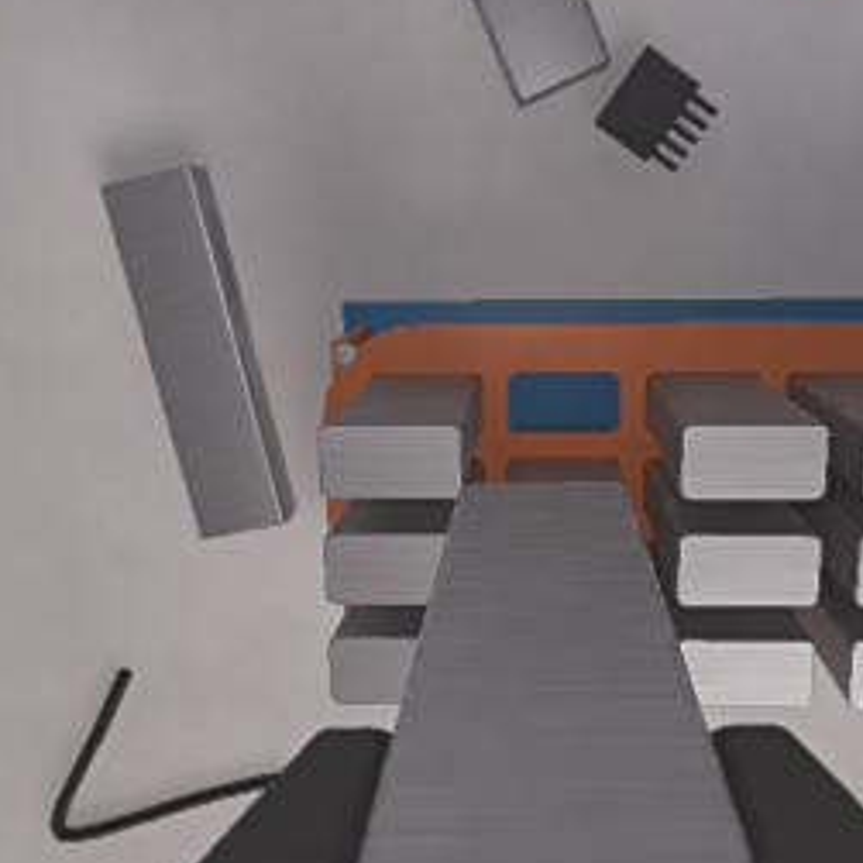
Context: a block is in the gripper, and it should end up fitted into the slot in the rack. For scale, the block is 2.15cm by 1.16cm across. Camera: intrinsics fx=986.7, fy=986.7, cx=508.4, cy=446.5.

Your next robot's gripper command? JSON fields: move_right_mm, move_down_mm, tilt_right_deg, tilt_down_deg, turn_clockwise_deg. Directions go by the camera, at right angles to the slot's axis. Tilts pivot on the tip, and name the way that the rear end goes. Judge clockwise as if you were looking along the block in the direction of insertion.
{"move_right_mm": 4.1, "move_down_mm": -3.1, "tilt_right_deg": 0, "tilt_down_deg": 0, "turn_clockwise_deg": 1}

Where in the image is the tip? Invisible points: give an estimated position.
(543, 525)

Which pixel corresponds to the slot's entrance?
(563, 403)

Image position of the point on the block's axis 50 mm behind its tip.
(548, 722)

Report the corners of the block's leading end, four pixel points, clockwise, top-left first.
(457, 483), (627, 480), (627, 567), (460, 569)

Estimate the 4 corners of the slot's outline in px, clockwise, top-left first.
(506, 372), (621, 371), (620, 433), (507, 433)

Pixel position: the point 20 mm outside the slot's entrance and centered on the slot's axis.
(566, 423)

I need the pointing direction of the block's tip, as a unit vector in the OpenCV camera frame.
[0.02, -0.23, 0.97]

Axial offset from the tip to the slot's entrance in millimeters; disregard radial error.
Unclear from nearly end-on: probably 55 to 75 mm. A look from the side would help.

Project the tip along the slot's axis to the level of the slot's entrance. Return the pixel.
(542, 418)
